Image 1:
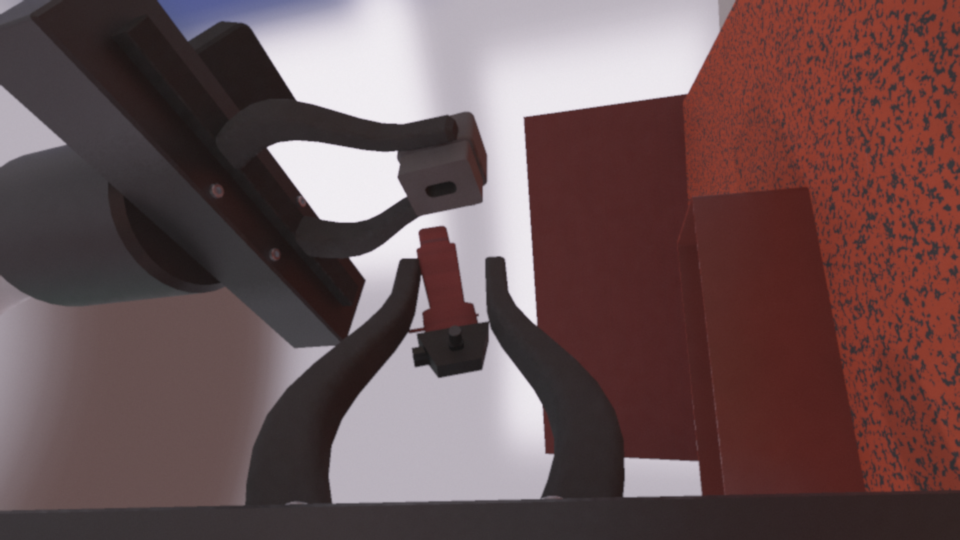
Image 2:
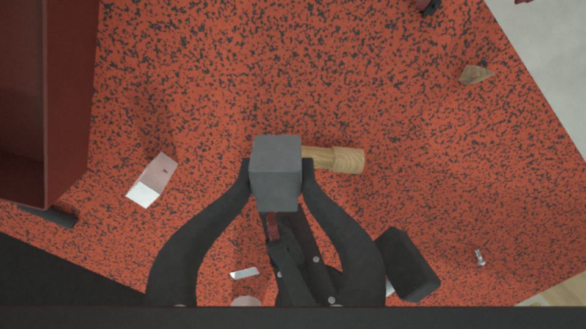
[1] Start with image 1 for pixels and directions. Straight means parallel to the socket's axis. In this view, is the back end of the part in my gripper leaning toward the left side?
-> No
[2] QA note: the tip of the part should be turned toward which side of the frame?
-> Right
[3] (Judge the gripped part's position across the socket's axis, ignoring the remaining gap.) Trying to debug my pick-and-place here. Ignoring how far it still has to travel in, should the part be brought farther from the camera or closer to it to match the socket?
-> Closer
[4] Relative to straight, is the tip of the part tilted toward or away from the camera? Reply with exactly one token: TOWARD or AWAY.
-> AWAY
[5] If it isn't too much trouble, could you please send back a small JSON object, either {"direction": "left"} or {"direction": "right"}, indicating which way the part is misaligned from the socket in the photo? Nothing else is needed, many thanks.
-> {"direction": "left"}
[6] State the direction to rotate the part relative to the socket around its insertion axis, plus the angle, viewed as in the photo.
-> counterclockwise, 15.8°
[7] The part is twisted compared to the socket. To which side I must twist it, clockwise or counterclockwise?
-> Counterclockwise
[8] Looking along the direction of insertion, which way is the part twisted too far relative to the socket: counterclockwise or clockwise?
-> clockwise
